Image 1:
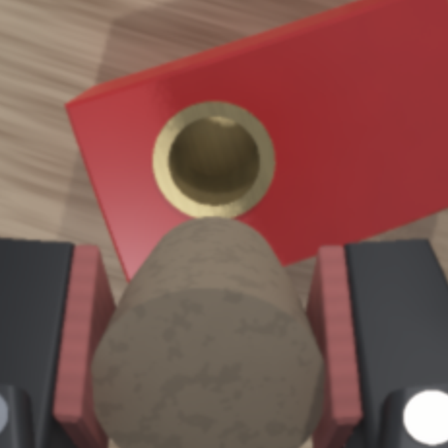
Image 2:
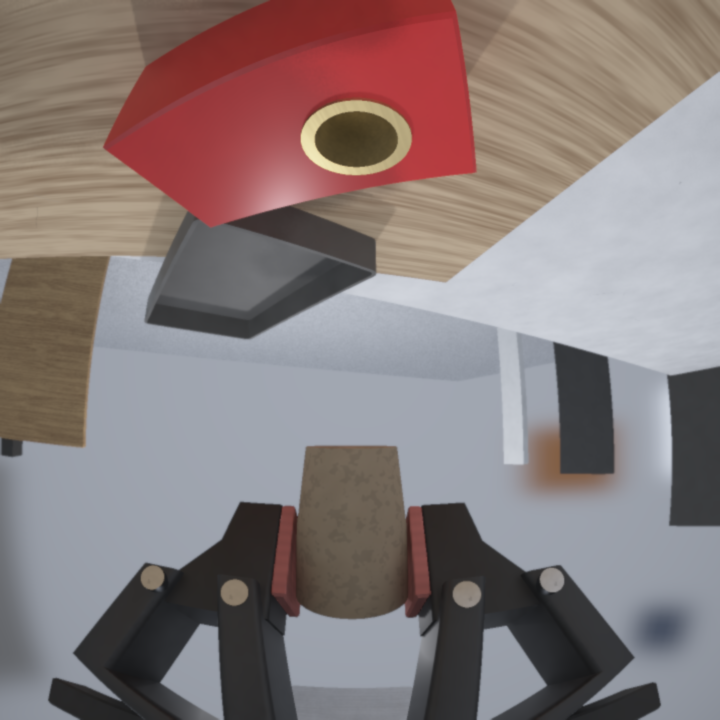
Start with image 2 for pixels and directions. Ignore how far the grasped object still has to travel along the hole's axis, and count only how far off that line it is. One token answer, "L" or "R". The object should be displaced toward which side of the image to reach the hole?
R
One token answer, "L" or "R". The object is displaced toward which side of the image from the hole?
L
